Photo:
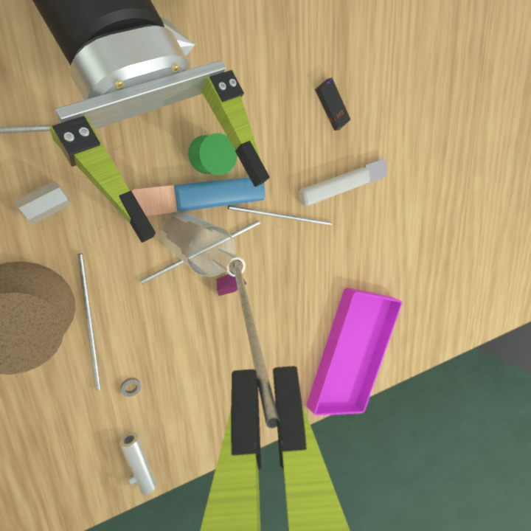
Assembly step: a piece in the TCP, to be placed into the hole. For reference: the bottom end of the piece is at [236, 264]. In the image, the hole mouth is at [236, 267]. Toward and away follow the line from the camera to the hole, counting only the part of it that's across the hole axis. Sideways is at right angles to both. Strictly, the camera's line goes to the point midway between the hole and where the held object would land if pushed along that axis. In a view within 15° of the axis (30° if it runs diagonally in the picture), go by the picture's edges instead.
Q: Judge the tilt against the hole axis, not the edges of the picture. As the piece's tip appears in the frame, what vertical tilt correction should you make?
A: Tip tilted down
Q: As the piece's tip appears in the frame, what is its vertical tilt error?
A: Tip tilted up
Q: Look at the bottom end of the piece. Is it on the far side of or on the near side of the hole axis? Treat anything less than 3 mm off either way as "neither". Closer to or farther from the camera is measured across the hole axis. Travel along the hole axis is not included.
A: neither
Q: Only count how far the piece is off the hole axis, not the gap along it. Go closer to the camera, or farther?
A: Farther.
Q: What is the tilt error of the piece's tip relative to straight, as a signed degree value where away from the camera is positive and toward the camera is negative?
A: +12.4°
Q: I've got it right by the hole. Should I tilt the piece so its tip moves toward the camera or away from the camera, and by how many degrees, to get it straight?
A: Tip toward the camera, 12.4°
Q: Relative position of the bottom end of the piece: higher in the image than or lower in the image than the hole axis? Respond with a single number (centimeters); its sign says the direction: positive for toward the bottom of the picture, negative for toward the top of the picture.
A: -0.12
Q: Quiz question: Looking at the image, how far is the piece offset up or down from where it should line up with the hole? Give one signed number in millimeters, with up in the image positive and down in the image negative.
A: +1.2 mm
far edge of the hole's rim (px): [241, 270]
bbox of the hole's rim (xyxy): [229, 259, 243, 274]
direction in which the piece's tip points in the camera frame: [-0.16, -0.37, 0.91]
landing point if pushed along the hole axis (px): [235, 264]
